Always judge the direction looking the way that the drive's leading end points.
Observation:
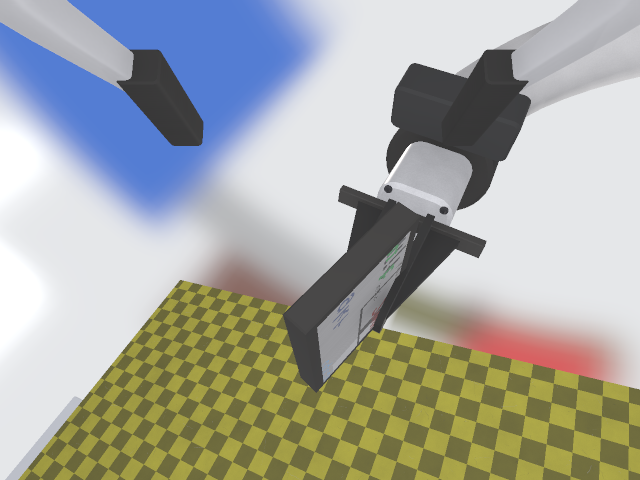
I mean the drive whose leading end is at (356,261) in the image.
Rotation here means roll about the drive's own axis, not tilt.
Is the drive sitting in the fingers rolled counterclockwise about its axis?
yes
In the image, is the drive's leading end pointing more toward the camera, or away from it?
toward
